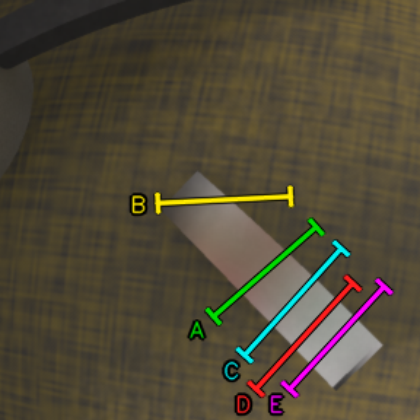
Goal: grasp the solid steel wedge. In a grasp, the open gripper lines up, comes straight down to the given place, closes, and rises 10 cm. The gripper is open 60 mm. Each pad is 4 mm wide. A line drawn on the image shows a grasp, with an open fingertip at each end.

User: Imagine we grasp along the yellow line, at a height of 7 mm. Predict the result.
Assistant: It slips out of the fingers as they lift.
